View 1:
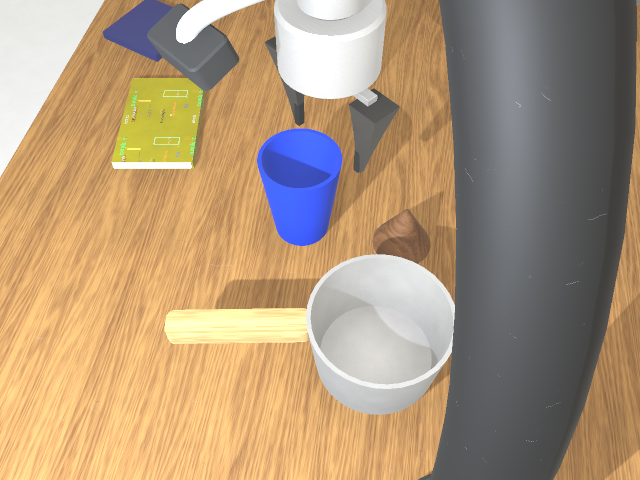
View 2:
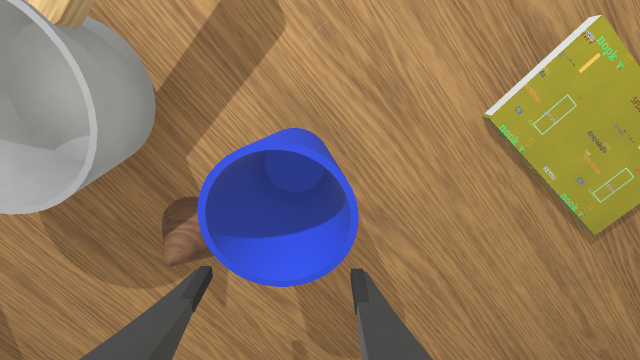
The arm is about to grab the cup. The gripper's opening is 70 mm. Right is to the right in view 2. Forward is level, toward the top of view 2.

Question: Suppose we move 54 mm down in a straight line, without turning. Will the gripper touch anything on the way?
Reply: No.
